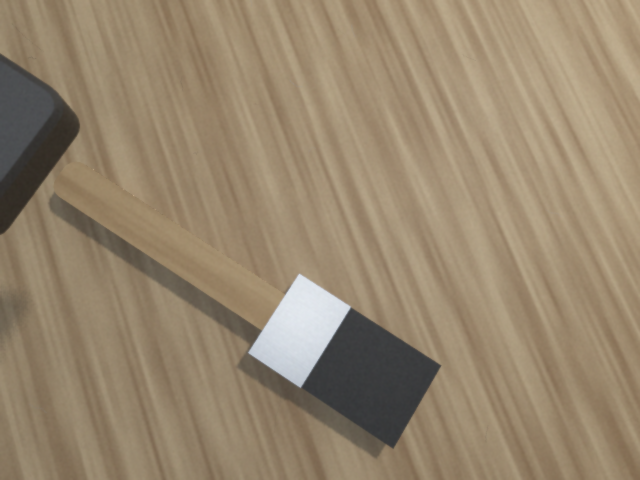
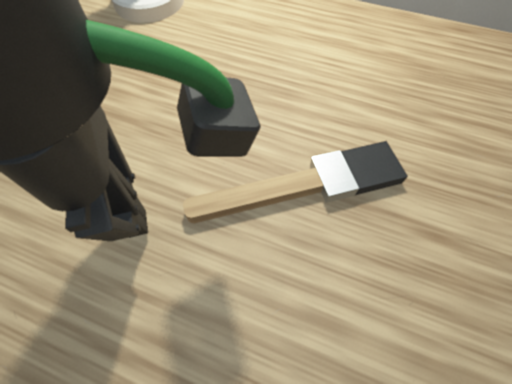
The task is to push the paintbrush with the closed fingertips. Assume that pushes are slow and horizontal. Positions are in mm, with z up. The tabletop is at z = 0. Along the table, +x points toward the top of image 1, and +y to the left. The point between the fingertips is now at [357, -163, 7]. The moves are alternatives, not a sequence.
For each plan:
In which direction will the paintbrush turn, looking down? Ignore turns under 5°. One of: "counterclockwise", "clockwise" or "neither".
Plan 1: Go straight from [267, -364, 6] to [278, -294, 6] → clockwise
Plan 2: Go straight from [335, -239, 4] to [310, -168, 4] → counterclockwise
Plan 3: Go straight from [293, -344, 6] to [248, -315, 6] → clockwise
